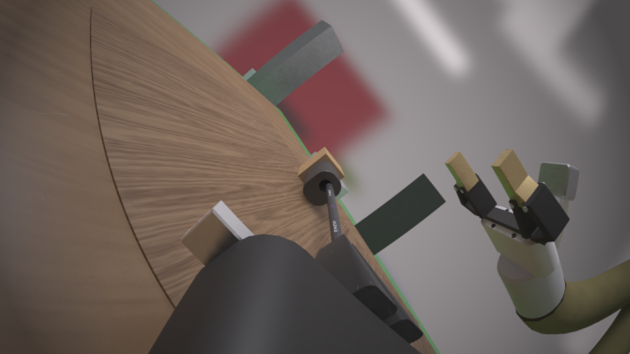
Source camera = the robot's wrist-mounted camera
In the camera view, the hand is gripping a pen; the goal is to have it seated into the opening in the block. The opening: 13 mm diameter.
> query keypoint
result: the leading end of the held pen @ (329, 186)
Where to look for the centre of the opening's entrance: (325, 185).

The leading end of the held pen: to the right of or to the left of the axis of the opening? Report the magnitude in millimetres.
Right, 3.3 mm
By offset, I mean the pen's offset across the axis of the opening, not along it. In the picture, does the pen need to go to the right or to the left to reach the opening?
It needs to go to the left.
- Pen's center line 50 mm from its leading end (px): (332, 206)
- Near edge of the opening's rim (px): (324, 179)
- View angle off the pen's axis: 19°
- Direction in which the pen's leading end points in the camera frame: [0.02, -0.27, 0.96]
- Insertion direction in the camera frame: [0.02, -0.27, 0.96]
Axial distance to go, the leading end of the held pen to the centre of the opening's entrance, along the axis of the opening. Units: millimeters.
Can't tell exactly at this size: roughly 0 to 22 mm. A closer look would help.
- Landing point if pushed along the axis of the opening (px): (328, 186)
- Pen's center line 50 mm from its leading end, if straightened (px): (332, 206)
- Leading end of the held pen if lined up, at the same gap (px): (325, 186)
